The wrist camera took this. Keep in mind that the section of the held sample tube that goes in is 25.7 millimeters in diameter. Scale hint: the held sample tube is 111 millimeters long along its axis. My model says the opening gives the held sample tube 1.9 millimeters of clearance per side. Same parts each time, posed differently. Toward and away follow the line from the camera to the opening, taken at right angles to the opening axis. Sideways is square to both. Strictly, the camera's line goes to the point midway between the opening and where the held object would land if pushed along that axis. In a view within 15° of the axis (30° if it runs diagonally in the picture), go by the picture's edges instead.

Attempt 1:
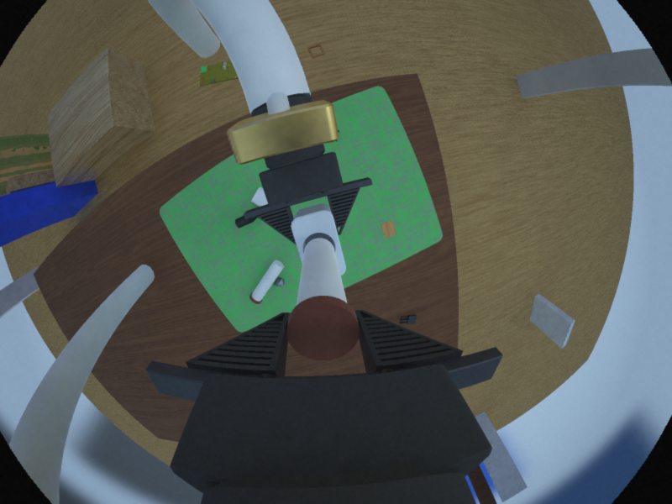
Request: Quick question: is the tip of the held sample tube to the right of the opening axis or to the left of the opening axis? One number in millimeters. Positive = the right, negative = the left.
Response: 0.0
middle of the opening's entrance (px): (319, 248)

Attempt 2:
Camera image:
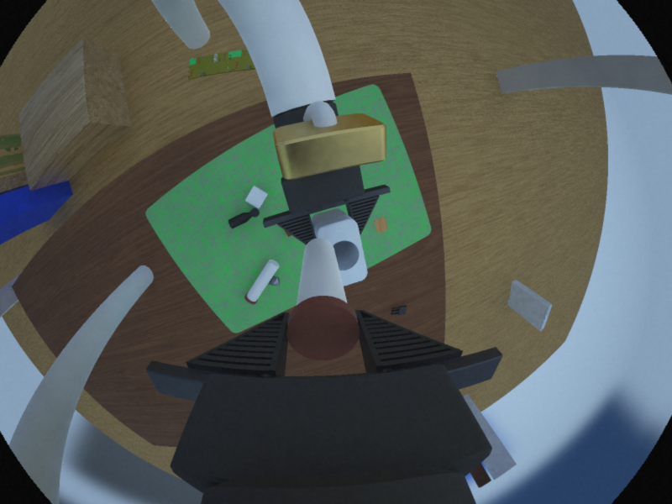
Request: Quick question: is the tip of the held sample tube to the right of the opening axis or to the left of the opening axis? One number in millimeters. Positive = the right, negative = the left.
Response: -17.6
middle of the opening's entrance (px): (343, 256)
